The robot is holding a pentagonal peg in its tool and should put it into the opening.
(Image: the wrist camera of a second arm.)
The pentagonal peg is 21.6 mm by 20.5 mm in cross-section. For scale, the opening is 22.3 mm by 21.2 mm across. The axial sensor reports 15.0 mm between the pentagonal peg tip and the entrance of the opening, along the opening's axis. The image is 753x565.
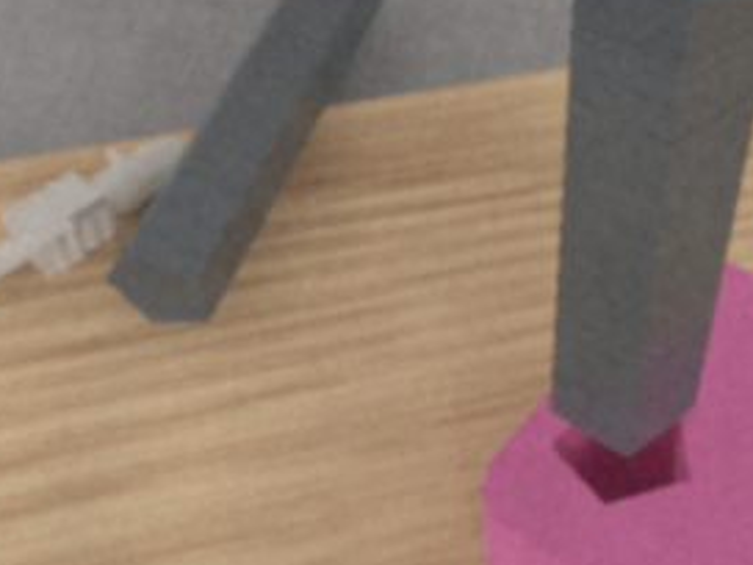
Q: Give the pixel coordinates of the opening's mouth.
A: (625,442)
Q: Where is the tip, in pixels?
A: (620,391)
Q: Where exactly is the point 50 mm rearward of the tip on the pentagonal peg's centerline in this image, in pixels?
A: (647,177)
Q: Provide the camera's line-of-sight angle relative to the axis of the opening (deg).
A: 36 degrees
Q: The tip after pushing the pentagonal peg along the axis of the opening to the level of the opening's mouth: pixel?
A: (616,450)
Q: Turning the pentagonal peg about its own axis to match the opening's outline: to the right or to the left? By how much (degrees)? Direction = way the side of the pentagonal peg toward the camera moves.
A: Left, 20 degrees
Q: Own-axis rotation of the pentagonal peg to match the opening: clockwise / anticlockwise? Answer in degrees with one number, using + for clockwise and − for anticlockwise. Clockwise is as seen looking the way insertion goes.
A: 20
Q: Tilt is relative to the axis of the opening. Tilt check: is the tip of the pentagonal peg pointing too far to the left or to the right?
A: left
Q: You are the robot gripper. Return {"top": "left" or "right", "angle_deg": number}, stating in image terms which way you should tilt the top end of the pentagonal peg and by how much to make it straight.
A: {"top": "left", "angle_deg": 2}
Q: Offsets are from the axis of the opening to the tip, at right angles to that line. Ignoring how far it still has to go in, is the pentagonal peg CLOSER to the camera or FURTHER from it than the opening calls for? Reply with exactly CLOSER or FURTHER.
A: CLOSER
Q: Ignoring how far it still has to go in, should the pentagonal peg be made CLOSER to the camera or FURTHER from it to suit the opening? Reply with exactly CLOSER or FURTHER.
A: FURTHER
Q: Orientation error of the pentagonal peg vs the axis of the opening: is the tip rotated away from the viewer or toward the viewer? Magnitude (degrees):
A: Away, 7 degrees
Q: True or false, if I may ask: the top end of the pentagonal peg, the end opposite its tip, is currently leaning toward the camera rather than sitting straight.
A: True
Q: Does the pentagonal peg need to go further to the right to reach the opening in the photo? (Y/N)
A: Y
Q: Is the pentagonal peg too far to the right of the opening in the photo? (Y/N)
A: N
